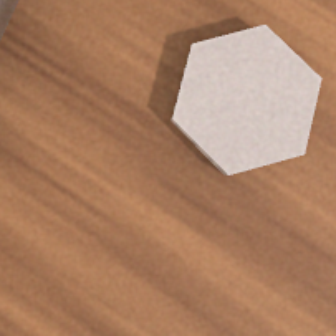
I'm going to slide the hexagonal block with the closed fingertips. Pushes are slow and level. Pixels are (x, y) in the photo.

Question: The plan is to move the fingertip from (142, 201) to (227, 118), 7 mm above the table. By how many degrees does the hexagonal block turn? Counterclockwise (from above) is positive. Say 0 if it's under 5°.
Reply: 0
